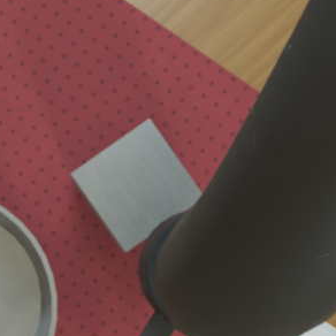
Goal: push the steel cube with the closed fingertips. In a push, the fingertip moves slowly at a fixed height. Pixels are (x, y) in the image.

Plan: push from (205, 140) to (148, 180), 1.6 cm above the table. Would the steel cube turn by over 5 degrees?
No
